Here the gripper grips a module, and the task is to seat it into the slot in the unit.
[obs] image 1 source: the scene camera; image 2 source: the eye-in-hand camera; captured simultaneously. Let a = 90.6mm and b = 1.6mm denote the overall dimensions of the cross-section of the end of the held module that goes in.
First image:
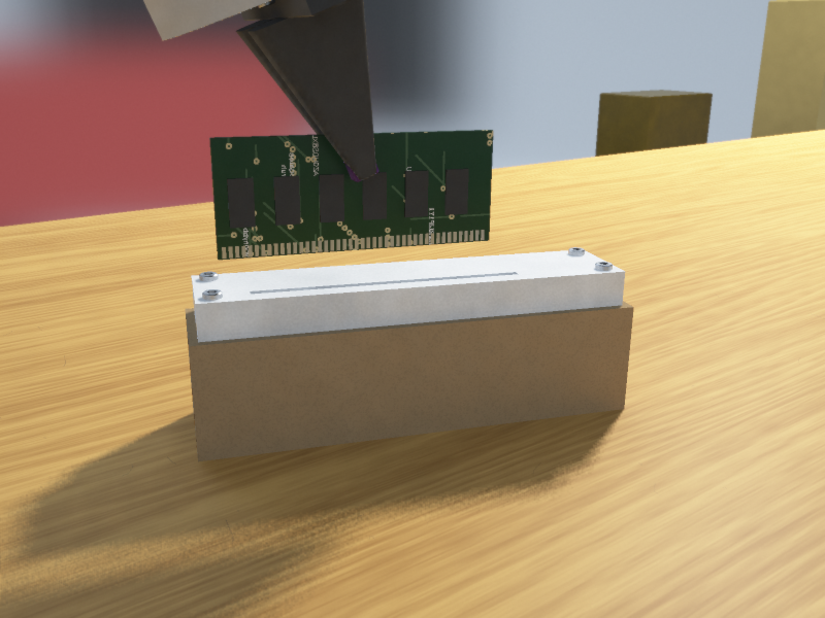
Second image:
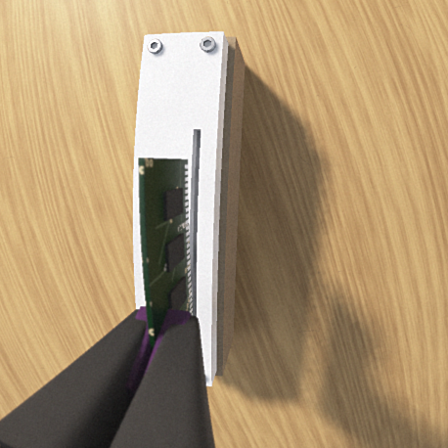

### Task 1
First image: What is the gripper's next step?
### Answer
Twist the module 3° clockwise, as seen from its back end. Move the module 9.6 mm to the right and 4.3 mm further from the camera. Then slide it straight in.
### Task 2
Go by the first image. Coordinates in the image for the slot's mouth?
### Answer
[389, 282]
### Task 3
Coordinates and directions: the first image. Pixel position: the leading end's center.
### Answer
[359, 249]
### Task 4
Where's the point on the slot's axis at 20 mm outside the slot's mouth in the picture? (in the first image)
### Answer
[389, 223]
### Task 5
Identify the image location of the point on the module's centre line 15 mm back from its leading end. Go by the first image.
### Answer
[359, 203]
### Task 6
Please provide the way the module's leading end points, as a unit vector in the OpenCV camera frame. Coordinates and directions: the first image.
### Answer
[-0.01, 0.95, 0.31]
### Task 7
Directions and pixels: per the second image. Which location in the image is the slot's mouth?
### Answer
[193, 251]
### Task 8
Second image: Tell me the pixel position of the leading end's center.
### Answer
[189, 289]
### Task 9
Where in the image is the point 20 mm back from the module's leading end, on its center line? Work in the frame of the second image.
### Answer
[172, 313]
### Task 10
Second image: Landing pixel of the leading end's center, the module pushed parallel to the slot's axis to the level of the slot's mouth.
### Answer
[197, 277]
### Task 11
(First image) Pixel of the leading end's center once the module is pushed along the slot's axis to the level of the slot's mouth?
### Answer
[360, 286]
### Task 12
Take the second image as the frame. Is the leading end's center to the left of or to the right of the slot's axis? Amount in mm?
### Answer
1.5 mm right
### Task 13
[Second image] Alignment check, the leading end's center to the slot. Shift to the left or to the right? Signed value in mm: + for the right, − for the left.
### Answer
-1.5
